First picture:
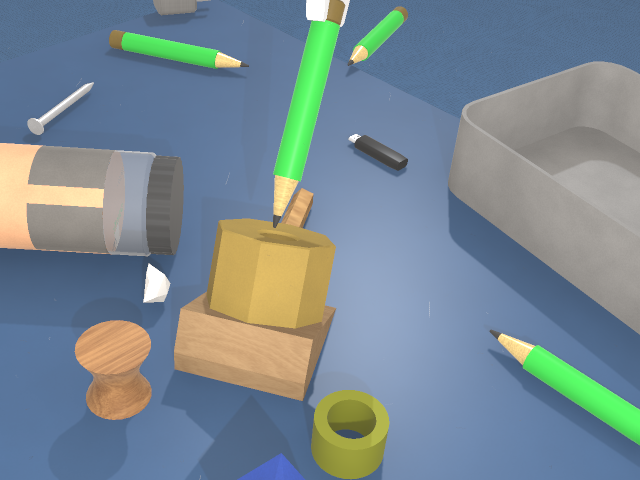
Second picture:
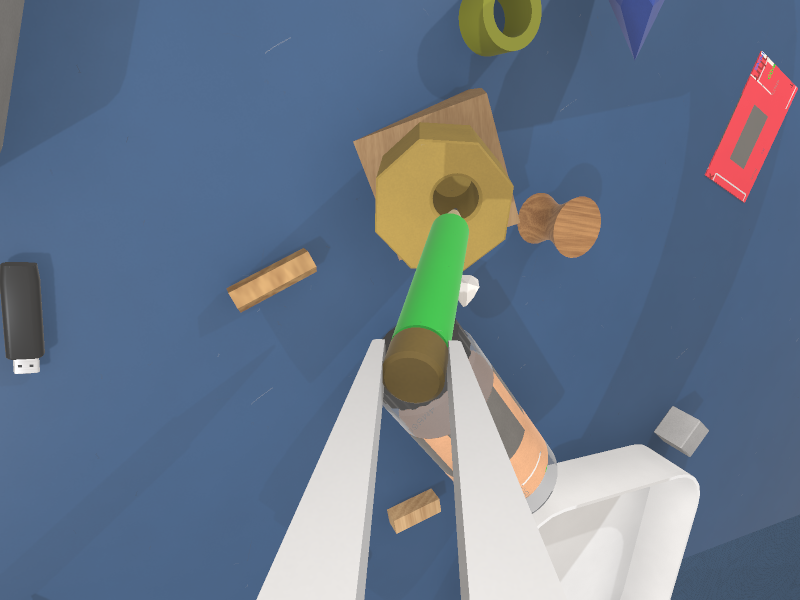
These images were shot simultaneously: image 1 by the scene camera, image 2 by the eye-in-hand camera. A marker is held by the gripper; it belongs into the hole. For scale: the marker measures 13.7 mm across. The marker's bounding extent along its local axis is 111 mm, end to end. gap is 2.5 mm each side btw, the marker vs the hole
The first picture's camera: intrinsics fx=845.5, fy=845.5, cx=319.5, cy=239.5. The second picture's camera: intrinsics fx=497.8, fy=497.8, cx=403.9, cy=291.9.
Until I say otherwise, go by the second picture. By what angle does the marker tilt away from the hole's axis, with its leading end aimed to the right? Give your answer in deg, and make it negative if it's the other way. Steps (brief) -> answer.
Leading end at [455, 209]
50 mm back along its center line: [442, 260]
If it were straight, that would be at [465, 261]
The difference has a component of 22.4 px to the left
At about 3.21 px/mm, that's 22.4 / 3.21 = 7.0 mm
Its tail end leans asin(7.0 / 50) = 8° that way, so its leading end points to the right
Final answer: 8

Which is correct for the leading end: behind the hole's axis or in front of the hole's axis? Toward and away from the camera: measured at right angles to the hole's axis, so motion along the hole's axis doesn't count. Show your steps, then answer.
The second picture: leading end at [455, 209], hole at [455, 199]
The first picture: leading end at [274, 227], hole at [278, 235]
Let g be the gap along the axis, d the offset away from the second picture's camera, and s the offset to the right in the second picture
s ≈ -0.9 mm
In the second picture it looks 3.8 mm out along the axis: 0.31 g + 0.95 d + 0.01 s = 3.8
In the first picture it looks 3.2 mm out along the axis: 0.98 g + 0.06 d - 0.18 s = 3.2
Solving: g = 2.9 mm, d = 3.1 mm
Final answer: Behind

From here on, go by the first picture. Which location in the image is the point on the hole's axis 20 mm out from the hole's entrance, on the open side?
[285, 194]

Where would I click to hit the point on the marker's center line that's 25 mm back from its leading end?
[287, 176]

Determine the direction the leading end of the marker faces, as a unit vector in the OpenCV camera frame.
[-0.25, 0.97, 0.06]

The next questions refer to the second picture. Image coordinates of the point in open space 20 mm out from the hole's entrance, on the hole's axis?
[459, 216]

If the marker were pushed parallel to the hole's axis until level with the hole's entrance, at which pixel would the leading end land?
[455, 207]

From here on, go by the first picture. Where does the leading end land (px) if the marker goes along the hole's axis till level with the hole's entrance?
[273, 233]
